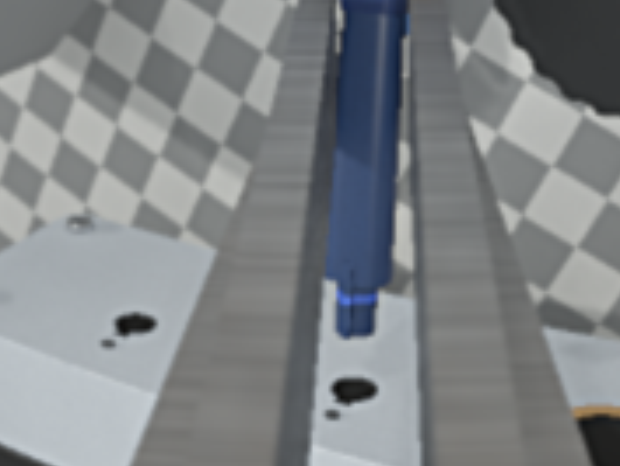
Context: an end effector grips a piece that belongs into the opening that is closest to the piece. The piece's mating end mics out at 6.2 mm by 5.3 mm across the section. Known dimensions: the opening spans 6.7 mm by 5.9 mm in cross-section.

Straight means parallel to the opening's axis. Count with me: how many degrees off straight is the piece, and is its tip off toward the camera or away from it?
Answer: 11 degrees, toward the camera.

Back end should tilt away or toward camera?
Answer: toward

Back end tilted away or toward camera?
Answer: away
